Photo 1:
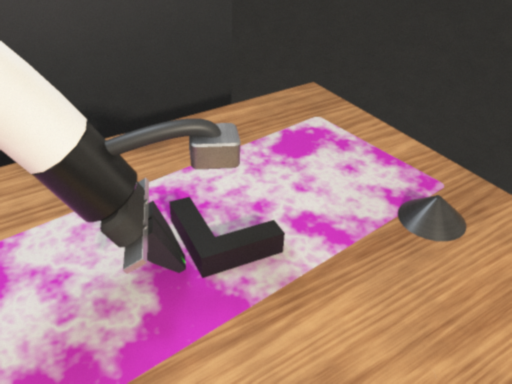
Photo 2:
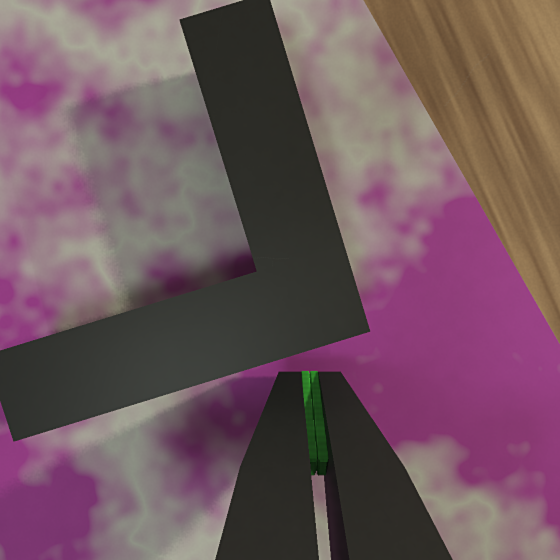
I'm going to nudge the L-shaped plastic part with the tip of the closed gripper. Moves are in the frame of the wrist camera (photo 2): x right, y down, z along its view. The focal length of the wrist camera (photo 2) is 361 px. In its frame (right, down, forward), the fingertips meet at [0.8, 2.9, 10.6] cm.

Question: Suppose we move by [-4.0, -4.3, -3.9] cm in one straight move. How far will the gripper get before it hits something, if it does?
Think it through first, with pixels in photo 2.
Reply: Path of the gripper's tip: [308, 378] to [113, 204]
Height above the table: 0.6 cm to 4.3 cm
After 1.0 cm, a finger hits the L-shaped plastic part at [257, 354].
Answer: About 1.0 cm
